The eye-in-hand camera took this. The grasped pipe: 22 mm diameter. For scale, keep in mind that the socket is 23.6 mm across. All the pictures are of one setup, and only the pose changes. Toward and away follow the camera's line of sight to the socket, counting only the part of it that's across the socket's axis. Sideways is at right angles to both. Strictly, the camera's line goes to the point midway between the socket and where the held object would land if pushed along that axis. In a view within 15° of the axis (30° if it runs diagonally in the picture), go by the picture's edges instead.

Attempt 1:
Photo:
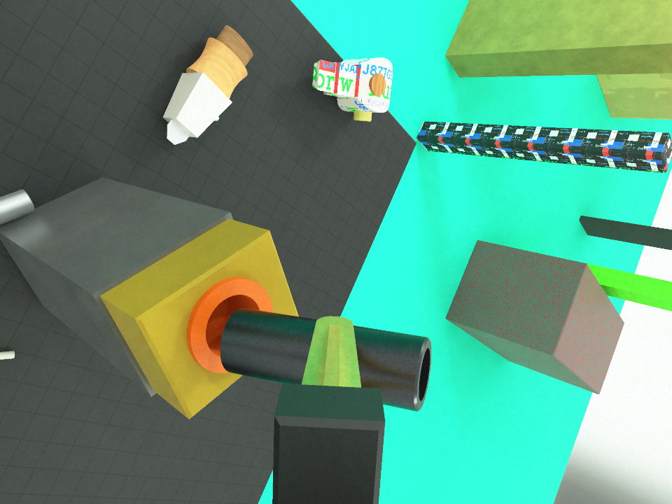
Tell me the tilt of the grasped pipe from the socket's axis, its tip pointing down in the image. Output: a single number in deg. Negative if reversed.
16
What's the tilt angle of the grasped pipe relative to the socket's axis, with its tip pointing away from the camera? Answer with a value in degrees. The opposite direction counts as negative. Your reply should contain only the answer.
-18
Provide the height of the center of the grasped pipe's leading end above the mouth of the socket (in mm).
10.5 mm

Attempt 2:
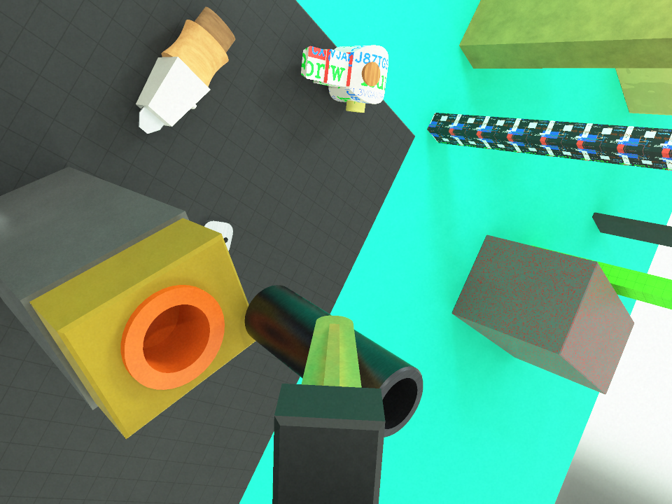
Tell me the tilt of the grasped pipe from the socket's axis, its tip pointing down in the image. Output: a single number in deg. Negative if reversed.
-5
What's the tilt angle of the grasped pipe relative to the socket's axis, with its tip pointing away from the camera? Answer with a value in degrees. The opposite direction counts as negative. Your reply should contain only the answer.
0
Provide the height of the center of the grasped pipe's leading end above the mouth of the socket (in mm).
4.7 mm

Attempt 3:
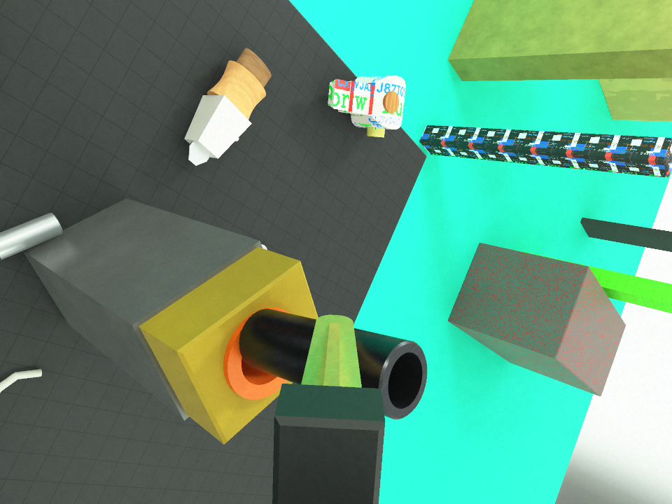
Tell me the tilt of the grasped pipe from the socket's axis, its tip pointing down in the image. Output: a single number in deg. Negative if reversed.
7
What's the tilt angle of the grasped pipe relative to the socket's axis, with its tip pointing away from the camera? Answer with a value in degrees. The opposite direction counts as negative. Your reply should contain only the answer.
5
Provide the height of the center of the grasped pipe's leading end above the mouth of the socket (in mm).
1.7 mm
